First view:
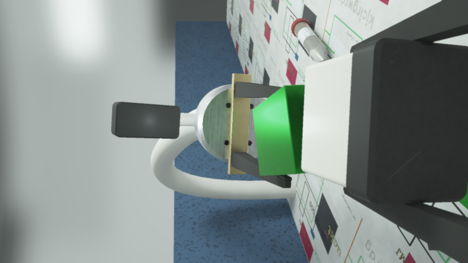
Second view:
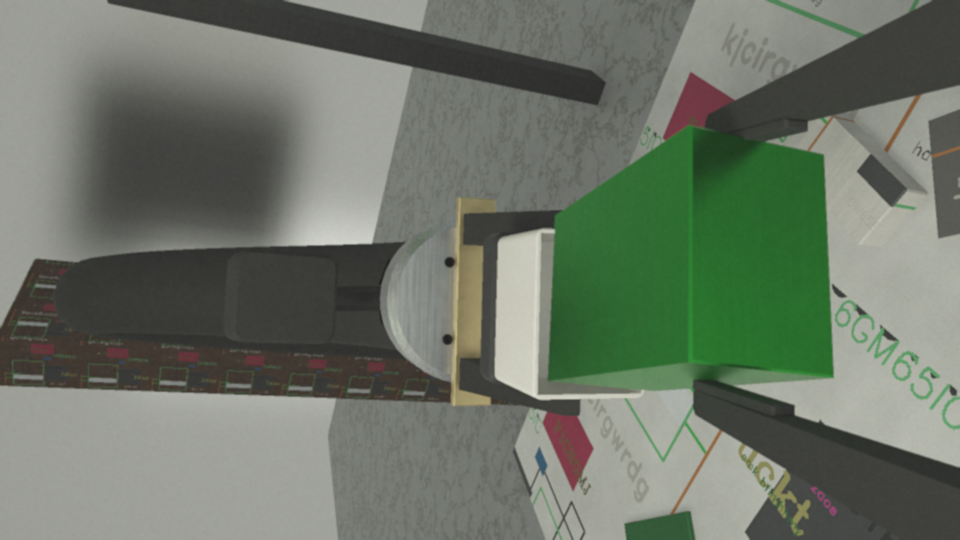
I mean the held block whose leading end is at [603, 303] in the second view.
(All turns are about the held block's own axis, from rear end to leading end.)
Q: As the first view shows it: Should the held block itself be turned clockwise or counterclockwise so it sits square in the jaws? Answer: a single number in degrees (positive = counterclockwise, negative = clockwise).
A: -6
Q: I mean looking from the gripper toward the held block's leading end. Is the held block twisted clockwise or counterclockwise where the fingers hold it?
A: clockwise
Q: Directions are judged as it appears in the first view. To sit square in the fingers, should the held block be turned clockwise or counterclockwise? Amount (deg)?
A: 6° clockwise
